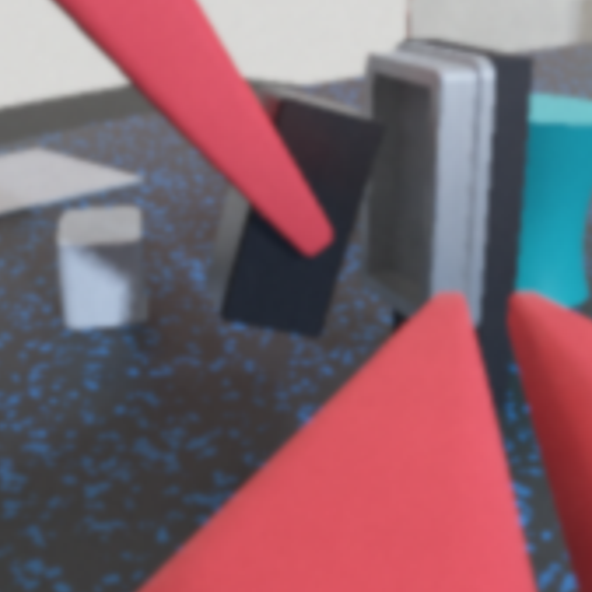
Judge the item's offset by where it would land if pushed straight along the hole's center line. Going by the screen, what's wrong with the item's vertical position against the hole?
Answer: It's low
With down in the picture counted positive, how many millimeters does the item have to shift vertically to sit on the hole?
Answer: -5.2 mm
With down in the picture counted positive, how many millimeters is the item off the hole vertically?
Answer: 5.2 mm
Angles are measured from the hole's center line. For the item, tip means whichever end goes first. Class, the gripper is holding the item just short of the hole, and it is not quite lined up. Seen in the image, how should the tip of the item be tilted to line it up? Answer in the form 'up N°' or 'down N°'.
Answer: up 19°
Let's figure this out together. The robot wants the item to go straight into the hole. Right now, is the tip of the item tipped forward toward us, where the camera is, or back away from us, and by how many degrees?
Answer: Forward toward us, 5 degrees.
